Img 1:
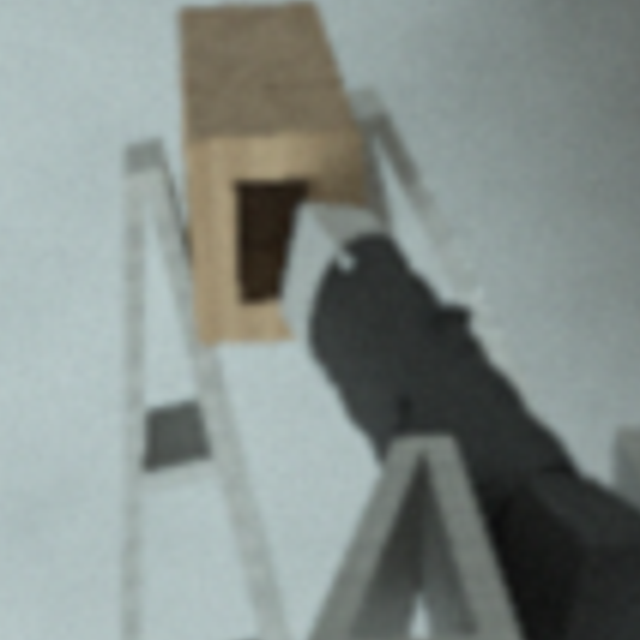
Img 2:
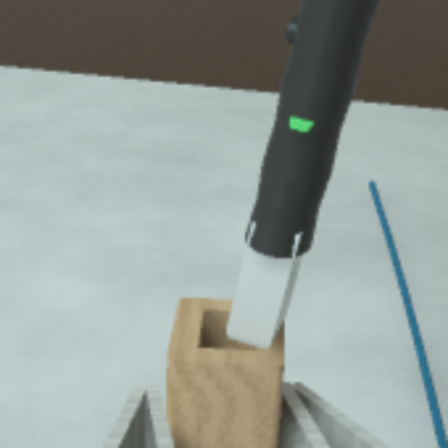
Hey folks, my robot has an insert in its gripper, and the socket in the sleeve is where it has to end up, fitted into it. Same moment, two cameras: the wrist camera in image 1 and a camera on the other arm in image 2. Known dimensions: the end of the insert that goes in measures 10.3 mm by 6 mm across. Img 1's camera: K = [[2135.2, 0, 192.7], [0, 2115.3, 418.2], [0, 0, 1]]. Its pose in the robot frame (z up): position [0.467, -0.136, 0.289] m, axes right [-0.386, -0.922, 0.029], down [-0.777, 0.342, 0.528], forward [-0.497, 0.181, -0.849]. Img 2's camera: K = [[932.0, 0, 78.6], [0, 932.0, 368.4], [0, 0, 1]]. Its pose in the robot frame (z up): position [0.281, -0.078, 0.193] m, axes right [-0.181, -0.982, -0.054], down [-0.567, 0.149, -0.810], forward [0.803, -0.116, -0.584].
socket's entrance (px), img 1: (278, 241)
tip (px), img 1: (320, 256)
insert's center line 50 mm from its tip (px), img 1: (500, 503)
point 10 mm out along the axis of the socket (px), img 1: (285, 282)
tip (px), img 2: (255, 330)
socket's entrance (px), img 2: (228, 329)
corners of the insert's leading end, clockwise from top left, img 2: (244, 312), (281, 323), (266, 349), (227, 337)
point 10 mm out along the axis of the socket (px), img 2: (231, 262)
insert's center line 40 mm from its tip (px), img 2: (334, 23)
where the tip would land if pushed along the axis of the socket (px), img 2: (254, 335)
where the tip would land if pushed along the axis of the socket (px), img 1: (319, 253)
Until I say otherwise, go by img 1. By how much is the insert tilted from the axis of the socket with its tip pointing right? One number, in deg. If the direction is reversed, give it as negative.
-9
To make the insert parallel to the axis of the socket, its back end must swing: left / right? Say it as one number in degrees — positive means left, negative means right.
9
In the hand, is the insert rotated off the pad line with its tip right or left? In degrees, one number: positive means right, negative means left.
-10
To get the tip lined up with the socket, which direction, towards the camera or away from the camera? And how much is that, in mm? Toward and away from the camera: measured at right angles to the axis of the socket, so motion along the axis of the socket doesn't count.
towards, 2.0 mm
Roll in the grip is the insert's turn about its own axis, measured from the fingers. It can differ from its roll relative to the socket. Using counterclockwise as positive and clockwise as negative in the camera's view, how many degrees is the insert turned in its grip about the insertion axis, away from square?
-12°
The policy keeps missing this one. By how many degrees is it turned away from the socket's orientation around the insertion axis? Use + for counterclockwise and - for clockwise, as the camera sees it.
-12°
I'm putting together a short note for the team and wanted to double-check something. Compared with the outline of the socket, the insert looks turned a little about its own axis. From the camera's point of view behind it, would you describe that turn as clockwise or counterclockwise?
Clockwise
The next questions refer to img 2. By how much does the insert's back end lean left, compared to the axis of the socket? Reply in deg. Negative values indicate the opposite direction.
-9
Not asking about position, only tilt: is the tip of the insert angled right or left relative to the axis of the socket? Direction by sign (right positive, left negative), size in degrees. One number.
-9
